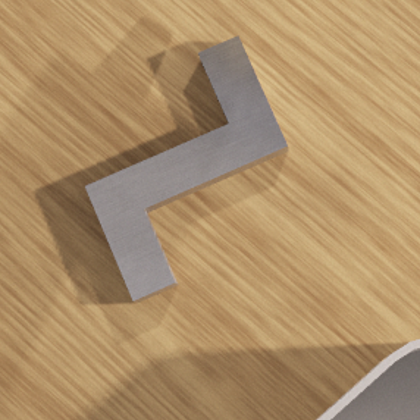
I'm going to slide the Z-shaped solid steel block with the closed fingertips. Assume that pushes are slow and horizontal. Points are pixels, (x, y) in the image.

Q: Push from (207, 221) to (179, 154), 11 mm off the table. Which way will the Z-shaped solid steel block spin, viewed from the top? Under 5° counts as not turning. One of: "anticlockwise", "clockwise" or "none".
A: none
